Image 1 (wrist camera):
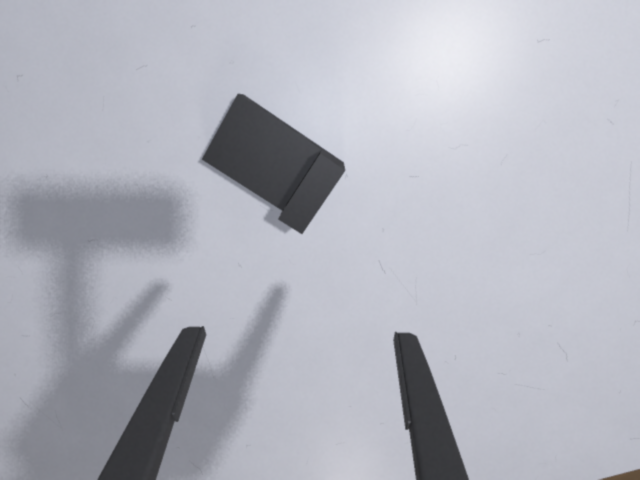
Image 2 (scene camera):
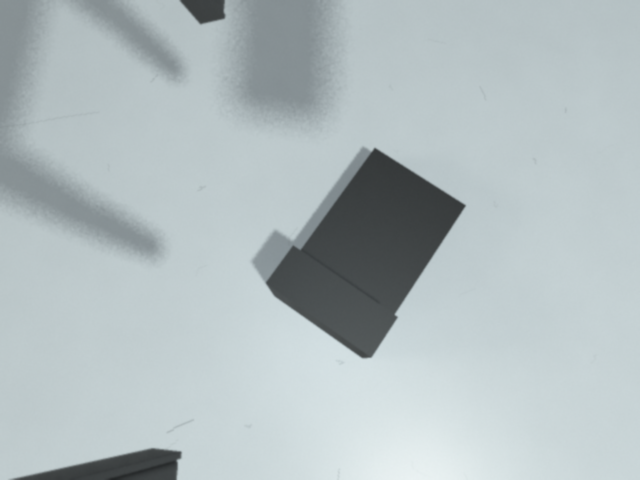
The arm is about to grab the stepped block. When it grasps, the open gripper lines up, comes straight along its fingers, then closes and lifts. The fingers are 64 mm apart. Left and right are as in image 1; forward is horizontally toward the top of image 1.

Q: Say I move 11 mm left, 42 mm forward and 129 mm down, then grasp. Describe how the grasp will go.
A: It's held firmly, and lifts cleanly.
